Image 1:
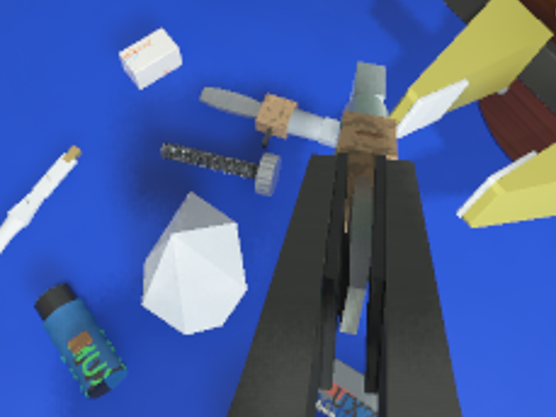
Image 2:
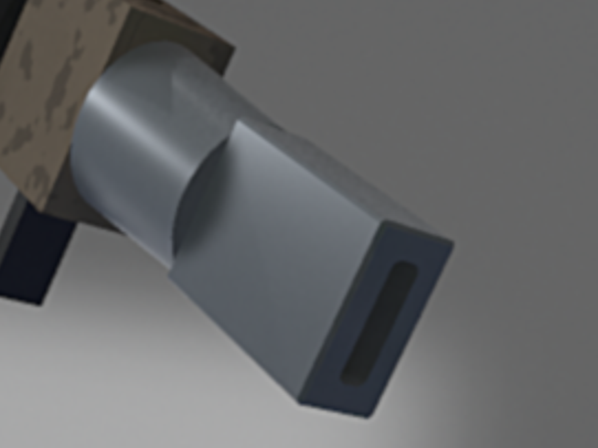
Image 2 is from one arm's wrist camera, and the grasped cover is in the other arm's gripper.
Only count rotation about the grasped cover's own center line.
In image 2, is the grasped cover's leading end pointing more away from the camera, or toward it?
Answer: Toward
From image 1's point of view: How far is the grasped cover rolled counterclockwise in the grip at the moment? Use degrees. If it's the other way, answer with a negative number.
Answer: -7
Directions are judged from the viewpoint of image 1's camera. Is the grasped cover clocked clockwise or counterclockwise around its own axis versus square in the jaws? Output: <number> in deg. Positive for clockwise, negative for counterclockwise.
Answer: 7
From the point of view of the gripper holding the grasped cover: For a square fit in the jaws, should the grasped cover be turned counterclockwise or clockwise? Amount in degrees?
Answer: Counterclockwise, 7°
